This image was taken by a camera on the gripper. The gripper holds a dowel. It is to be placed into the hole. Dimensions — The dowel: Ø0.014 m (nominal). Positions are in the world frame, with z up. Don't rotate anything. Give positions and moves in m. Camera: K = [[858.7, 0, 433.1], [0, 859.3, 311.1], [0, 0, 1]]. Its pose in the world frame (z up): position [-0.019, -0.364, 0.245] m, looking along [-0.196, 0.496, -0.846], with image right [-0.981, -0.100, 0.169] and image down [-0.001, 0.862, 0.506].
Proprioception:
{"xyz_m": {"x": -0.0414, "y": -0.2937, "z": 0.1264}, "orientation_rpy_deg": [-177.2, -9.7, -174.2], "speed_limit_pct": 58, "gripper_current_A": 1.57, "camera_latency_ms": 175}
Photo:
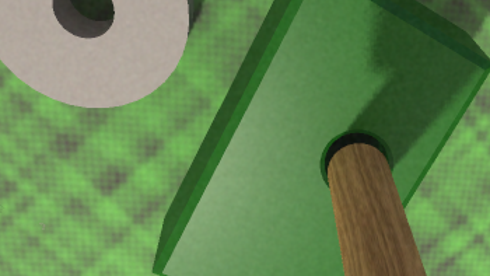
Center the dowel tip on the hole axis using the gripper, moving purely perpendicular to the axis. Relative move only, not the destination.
{"x": -0.0001, "y": -0.0002, "z": 0.0000}
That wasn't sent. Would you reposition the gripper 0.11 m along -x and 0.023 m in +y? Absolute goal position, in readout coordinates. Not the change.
{"x": -0.1514, "y": -0.2707, "z": 0.1264}
